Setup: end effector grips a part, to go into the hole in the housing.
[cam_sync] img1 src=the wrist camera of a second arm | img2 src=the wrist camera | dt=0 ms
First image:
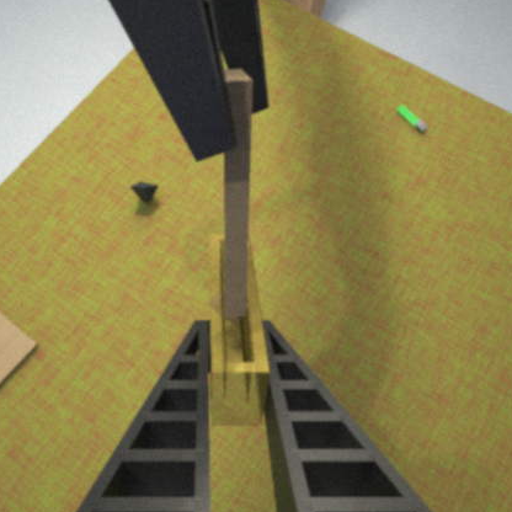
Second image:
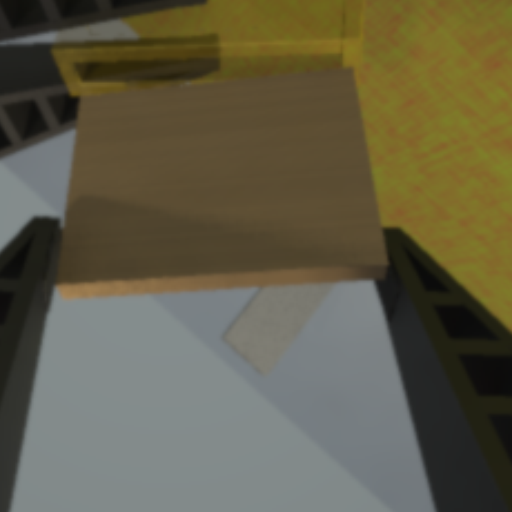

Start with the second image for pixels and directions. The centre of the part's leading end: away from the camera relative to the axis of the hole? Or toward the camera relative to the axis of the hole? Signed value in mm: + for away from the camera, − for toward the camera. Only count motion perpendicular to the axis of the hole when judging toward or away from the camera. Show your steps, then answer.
The second image: leading end at (214, 90), hole at (202, 71)
The first image: leading end at (233, 266), hole at (234, 289)
Let g be the gap along the axis, d the offset away from the second image's camera, and s the offset to the right in the second image
s ≈ 3.5 mm
In the second image it looks 3.5 mm out along the axis: 0.72 g + 0.7 d - 0.01 s = 3.5
In the first image it looks -0.6 mm across the axis (right is positive): 0.98 d + 0.21 s = -0.6
Solving: g = 6.2 mm, d = -1.4 mm
So: -1.4

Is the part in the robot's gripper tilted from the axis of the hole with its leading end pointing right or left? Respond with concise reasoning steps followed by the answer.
Leading end at (214, 90)
50 mm back along its center line: (217, 281)
If it were straight, that would be at (176, 287)
The difference has a component of 37.9 px right
At about 5.42 px/mm, that's 37.9 / 5.42 = 7.0 mm
Its rear end leans asin(7.0 / 50) = 8° that way, so its leading end points left
So: Left

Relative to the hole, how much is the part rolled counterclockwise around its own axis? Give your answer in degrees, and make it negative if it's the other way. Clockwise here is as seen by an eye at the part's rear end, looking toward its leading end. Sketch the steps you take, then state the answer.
Across its leading end, its midline runs from (83, 103) to (352, 75)
Matched to the hole, that would run from (85, 107) to (352, 71)
So it's rolled about 2° clockwise
So: -2

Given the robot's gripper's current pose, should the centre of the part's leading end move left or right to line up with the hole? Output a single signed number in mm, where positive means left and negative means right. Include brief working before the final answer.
Leading end at (214, 90), hole at (202, 71)
Gap along the axis ≈ 6.3 mm
Pushed straight in, it lands at (218, 69)
Its miss has a component of 15.5 px right
Scale that way ≈ 4.4 px/mm
Offset = 15.5 / 4.4 = 3.5 mm
So: 3.5

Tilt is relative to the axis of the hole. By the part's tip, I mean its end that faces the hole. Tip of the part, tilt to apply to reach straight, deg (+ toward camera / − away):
5°

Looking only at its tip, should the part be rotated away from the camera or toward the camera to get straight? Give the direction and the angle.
Toward the camera, 5°

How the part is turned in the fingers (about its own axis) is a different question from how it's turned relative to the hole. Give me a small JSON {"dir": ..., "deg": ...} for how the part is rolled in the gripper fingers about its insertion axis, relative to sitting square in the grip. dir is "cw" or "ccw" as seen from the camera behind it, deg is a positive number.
{"dir": "ccw", "deg": 10}

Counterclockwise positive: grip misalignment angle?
+10°

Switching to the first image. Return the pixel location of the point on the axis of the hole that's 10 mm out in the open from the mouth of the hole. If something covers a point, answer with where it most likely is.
(235, 263)

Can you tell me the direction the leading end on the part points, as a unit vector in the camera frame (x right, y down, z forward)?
[0.04, 0.81, 0.59]

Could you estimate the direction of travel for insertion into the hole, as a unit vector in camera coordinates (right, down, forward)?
[0.00, 0.70, 0.71]

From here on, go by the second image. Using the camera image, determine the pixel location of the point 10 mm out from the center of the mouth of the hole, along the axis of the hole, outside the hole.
(195, 103)

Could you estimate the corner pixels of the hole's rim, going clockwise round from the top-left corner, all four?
(72, 63), (340, 55), (340, 78), (81, 84)

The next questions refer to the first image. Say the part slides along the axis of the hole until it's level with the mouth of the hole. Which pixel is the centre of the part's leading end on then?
(232, 282)

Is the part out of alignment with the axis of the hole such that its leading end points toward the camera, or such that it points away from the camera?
Toward

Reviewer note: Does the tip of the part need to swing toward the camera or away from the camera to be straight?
The tip needs to swing 9° away from the camera.
